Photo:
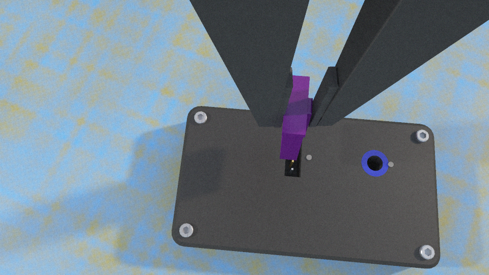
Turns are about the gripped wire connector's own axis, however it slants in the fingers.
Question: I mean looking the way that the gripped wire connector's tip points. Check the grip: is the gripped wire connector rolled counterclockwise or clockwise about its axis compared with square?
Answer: Clockwise
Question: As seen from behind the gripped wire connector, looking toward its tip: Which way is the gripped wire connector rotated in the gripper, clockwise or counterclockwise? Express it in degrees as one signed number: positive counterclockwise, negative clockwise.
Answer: -7.5
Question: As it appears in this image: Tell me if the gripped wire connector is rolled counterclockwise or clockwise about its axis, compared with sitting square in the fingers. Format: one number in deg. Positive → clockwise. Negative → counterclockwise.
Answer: 7.5
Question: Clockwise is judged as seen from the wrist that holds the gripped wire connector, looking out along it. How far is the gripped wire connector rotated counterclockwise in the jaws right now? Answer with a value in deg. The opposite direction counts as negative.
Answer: -7.5
